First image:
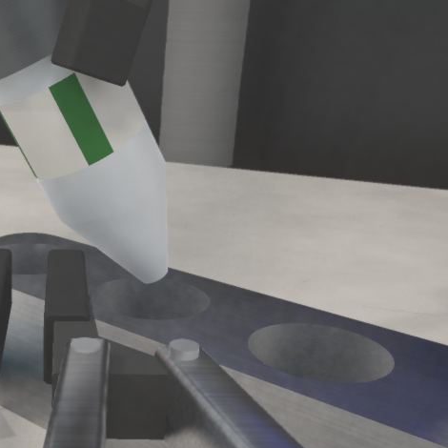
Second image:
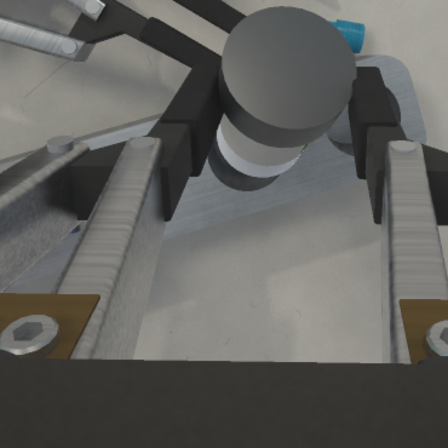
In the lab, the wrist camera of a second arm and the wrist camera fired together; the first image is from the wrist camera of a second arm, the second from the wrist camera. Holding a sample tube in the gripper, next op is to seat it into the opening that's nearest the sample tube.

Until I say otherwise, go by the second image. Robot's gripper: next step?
Swing the sample tube's back end 8° to the left and 27° toward the bottom of the picture, pivoting on its leading end. Move the sample tube 1.2 mm to the left and 1.9 mm toward the top of the picture. Then guide it straight in.

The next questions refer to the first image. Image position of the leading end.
(154, 274)

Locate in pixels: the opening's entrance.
(150, 296)

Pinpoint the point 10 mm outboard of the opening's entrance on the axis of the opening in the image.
(152, 258)

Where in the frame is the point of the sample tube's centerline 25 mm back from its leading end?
(111, 190)

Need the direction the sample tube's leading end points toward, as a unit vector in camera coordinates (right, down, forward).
[0.46, 0.80, 0.39]

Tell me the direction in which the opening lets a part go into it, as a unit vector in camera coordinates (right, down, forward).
[-0.01, 0.94, 0.33]

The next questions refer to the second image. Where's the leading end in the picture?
(250, 159)

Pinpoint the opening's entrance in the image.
(247, 151)

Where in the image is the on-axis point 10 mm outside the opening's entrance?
(247, 156)

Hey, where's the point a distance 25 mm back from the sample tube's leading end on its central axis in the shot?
(261, 135)

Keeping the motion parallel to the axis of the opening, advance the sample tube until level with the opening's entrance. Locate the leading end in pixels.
(250, 156)

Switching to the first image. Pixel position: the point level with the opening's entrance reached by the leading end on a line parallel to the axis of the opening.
(153, 294)
